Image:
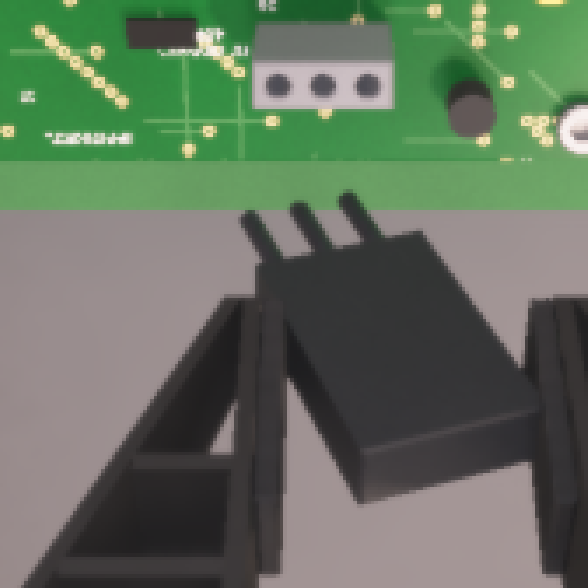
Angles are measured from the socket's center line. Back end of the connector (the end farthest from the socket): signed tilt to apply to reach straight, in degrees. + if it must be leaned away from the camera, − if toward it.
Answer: -5.9°
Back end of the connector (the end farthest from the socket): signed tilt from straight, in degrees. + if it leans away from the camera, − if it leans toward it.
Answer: 5.9°
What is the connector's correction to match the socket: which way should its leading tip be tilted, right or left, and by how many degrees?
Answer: Right, 21.1 degrees
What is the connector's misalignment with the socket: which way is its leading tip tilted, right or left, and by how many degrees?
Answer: Left, 21.1 degrees
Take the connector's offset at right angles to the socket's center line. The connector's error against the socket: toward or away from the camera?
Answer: Away
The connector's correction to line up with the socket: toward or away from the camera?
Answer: Toward
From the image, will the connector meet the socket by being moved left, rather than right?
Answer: No
